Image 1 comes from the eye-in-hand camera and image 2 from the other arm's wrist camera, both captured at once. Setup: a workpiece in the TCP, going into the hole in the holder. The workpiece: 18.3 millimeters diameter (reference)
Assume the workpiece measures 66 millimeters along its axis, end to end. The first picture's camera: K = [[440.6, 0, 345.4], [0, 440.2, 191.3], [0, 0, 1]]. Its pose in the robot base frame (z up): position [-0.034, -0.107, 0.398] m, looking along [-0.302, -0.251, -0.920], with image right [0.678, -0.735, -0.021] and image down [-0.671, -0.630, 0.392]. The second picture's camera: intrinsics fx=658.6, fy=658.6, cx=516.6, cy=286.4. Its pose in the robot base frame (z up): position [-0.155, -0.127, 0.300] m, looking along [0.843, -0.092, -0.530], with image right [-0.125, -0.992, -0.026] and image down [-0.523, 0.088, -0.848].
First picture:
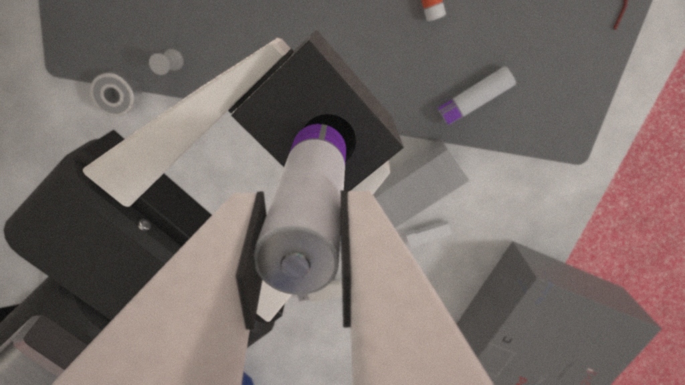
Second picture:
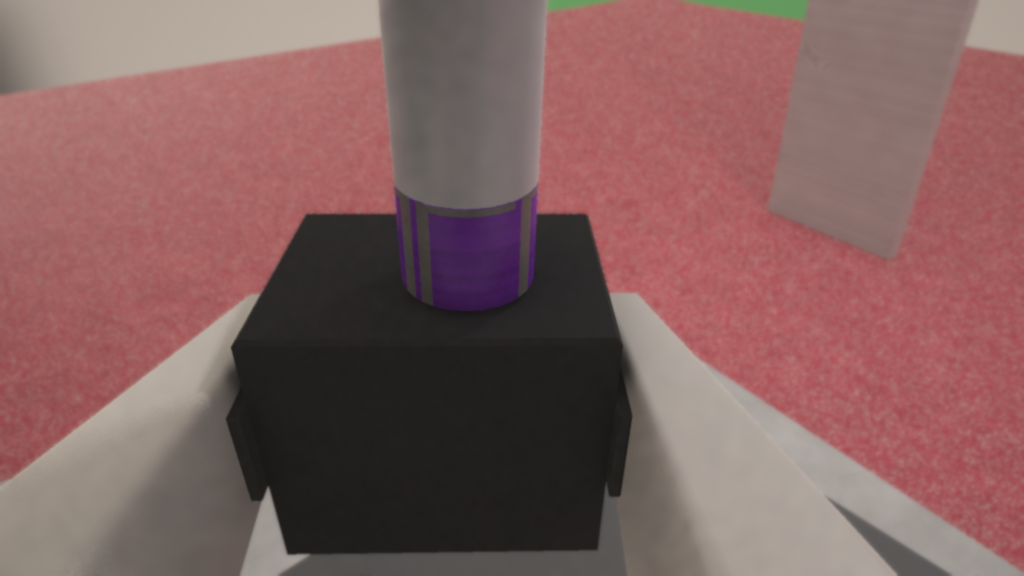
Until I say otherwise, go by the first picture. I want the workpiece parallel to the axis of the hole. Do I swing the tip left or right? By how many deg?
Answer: 1° left

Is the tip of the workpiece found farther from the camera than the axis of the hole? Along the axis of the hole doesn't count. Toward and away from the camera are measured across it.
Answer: yes

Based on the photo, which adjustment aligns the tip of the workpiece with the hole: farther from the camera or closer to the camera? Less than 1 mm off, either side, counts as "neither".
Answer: closer

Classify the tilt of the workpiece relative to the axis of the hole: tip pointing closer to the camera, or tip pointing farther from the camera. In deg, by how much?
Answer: 3° closer

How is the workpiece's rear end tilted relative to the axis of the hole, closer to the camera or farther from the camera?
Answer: farther

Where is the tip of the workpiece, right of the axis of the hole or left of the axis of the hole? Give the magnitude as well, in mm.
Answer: 2.7 mm left

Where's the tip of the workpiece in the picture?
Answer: [319, 149]

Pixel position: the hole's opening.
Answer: [328, 141]

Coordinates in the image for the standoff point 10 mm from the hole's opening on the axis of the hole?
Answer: [327, 151]

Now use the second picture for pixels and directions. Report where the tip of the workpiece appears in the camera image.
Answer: [468, 273]

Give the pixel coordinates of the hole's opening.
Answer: [470, 265]

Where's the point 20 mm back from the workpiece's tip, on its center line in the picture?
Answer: [465, 137]

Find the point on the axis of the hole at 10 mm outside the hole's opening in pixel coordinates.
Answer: [468, 202]

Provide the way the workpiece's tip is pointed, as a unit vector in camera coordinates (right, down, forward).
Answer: [-0.03, 0.82, 0.57]

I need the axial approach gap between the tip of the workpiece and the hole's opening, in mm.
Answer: 0.9

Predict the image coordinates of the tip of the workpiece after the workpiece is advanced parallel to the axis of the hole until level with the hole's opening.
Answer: [468, 279]

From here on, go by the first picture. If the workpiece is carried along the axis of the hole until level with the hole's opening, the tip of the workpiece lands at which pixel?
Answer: [319, 148]

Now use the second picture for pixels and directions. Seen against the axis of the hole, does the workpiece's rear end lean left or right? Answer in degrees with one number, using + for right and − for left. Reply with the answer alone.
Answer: +1

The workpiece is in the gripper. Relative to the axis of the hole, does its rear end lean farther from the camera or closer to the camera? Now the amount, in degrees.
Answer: 3° closer

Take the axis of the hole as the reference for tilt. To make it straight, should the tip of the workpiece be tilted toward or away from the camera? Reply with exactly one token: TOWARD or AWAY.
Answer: TOWARD
